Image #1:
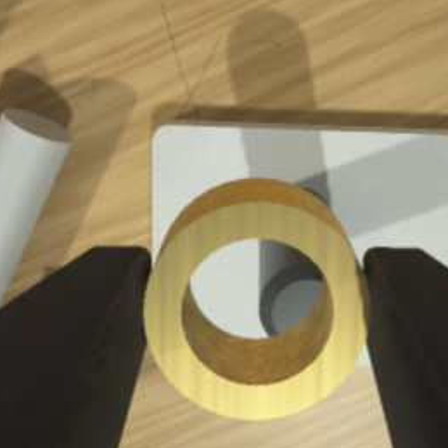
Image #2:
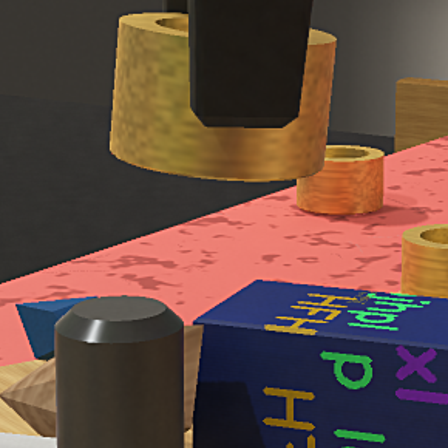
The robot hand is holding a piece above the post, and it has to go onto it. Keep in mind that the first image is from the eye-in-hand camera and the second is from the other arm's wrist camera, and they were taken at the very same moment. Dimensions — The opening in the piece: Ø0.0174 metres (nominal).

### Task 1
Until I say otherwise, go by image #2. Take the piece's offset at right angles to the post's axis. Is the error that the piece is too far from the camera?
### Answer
Yes

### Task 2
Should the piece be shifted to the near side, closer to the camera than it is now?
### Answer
Yes
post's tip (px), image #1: [307, 313]
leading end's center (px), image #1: [256, 274]
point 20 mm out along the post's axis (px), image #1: [315, 375]
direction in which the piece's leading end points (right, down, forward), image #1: [-0.07, -0.18, 0.98]
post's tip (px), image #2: [119, 307]
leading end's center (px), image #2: [217, 158]
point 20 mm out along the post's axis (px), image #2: [117, 138]
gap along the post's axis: 15.9 mm
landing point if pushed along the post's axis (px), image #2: [217, 286]
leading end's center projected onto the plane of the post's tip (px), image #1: [257, 235]

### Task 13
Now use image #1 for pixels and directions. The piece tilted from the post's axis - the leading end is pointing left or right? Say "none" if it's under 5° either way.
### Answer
none

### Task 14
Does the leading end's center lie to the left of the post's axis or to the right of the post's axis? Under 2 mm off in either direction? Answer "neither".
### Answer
left
